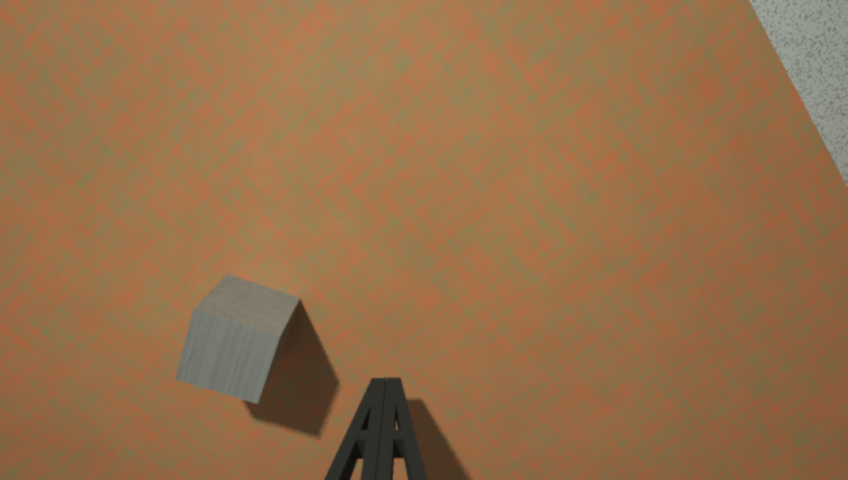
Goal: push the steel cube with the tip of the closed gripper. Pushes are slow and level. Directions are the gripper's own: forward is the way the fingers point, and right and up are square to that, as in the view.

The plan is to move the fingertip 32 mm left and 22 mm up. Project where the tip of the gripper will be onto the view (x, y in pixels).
(274, 321)

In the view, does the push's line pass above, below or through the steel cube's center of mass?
Above it

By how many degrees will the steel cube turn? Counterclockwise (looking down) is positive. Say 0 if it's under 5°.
28

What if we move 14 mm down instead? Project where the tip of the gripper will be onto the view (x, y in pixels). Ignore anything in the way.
(387, 421)

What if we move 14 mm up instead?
(384, 343)

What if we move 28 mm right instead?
(476, 382)
